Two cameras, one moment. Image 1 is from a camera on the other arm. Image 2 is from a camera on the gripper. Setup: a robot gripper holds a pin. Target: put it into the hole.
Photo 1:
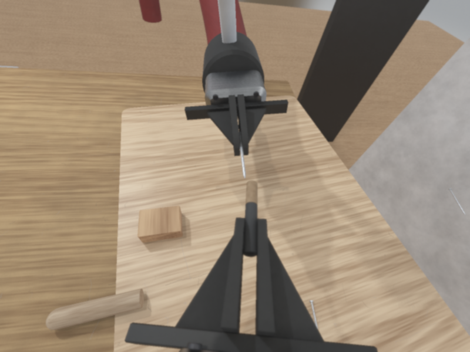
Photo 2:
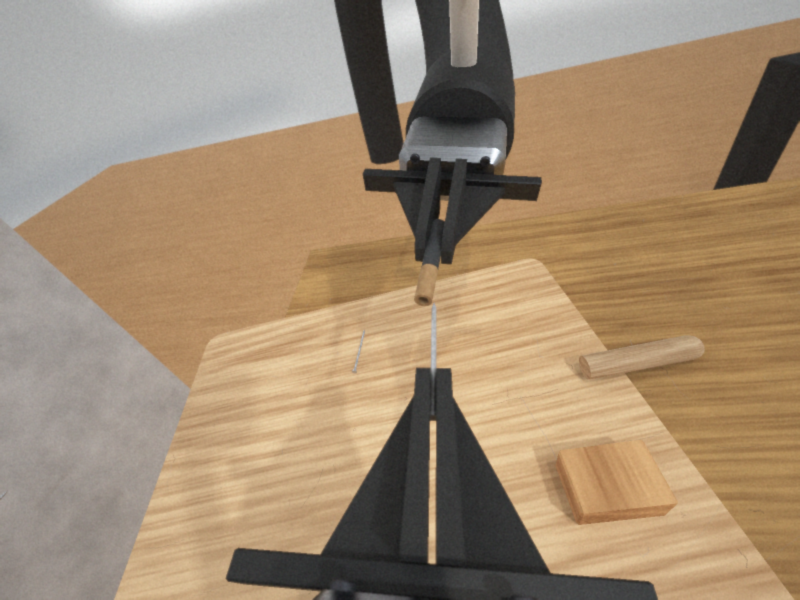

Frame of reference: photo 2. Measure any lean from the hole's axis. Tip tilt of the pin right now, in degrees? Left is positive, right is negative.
+7°
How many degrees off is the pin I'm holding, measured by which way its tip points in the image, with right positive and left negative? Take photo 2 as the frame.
-7°
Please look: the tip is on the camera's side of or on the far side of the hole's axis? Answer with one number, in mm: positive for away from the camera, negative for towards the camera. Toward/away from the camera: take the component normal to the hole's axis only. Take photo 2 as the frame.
-2.9
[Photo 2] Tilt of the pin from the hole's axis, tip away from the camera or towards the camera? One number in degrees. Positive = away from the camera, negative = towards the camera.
5
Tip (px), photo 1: (244, 178)
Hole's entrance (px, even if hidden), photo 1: (252, 184)
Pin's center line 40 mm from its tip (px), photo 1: (239, 136)
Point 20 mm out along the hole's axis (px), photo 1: (252, 161)
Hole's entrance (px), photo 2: (423, 300)
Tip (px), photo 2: (434, 302)
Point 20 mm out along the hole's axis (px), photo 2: (413, 346)
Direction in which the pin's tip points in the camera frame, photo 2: [0.07, -0.74, 0.67]
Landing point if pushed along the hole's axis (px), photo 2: (435, 297)
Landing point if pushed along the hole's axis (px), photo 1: (244, 181)
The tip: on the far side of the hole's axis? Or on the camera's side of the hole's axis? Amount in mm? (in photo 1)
Camera's side, 2.3 mm
